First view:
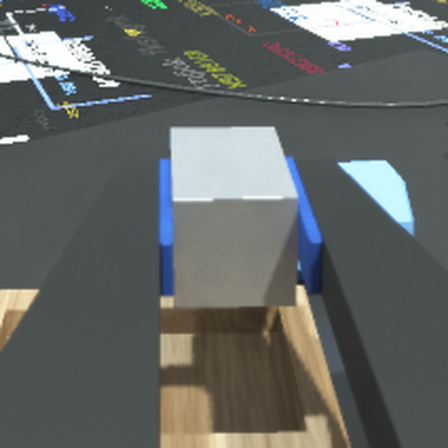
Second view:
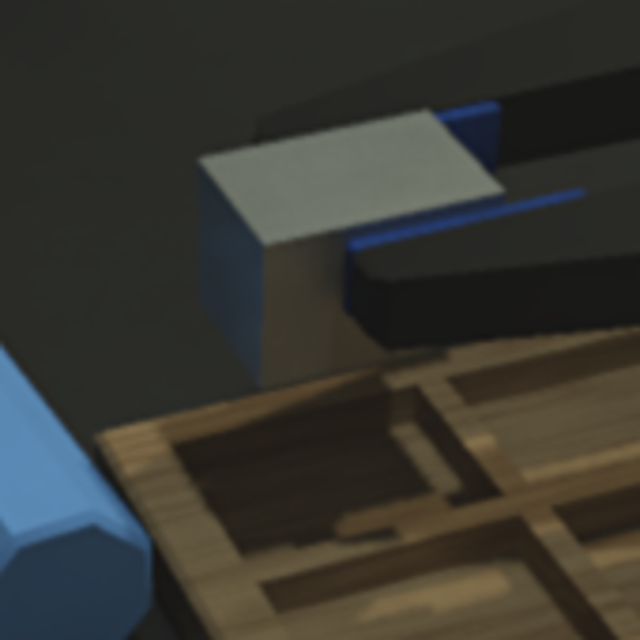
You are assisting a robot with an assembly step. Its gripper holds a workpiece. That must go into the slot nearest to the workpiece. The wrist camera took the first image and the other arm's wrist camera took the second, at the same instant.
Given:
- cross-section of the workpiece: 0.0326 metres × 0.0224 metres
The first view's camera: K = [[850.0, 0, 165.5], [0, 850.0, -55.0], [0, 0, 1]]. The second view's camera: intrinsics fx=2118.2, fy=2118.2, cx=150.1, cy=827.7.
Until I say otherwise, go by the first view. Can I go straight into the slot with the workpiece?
Yes. It's lined up and straight, so guide it straight in.
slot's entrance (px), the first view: (221, 363)
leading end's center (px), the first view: (228, 259)
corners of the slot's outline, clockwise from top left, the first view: (151, 307), (278, 305), (307, 432), (149, 434)
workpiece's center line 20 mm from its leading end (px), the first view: (228, 165)
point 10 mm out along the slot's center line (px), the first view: (221, 319)
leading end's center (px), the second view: (342, 318)
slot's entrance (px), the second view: (334, 469)
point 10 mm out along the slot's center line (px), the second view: (337, 411)
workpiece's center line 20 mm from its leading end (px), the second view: (348, 183)
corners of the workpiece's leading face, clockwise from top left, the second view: (199, 301), (417, 252), (489, 336), (261, 390)
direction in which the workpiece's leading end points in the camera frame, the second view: [0.02, 0.69, 0.72]
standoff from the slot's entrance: 23.8 mm
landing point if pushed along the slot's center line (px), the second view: (336, 462)
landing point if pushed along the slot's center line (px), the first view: (228, 365)
